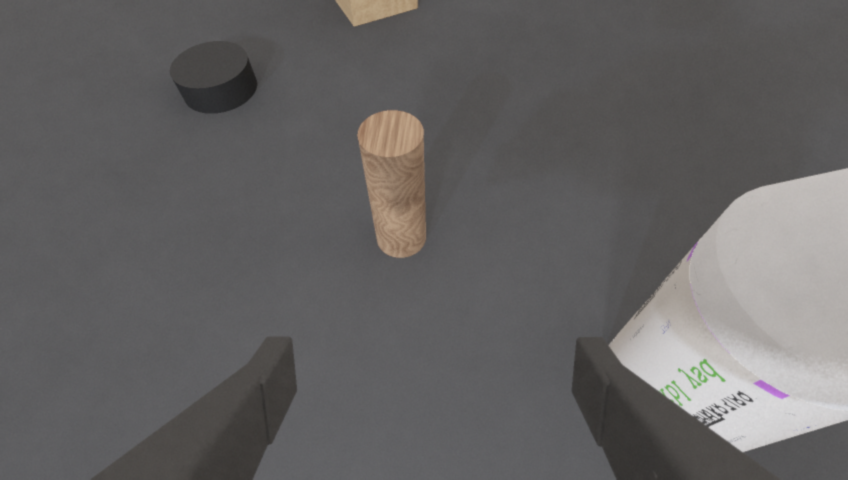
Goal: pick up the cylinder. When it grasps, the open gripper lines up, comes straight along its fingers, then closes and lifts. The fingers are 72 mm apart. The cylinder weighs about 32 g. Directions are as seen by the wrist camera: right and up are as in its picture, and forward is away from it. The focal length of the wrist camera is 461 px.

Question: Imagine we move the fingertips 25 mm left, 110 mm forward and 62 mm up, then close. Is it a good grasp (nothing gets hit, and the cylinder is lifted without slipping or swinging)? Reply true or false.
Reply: true

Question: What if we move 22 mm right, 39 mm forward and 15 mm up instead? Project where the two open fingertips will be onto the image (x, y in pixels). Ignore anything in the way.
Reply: (389, 290) and (599, 290)

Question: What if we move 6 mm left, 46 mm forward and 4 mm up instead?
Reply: (314, 319) and (515, 319)
